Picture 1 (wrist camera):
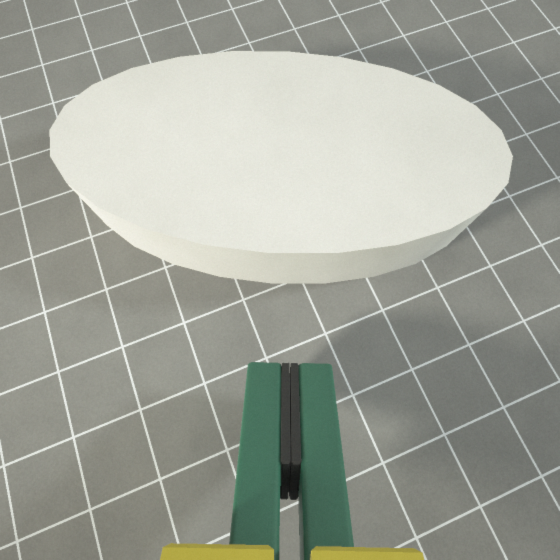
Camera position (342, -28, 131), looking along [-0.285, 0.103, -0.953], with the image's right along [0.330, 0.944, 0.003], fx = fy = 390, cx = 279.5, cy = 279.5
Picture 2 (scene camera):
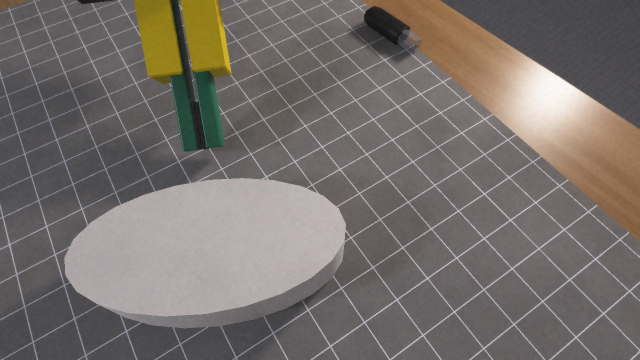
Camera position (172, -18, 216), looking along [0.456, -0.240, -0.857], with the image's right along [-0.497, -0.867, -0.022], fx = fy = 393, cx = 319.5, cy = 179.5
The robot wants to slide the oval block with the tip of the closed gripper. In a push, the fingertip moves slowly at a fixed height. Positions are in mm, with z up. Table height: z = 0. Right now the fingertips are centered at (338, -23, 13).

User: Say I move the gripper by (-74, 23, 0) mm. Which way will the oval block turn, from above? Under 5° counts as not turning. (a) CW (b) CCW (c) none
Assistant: c
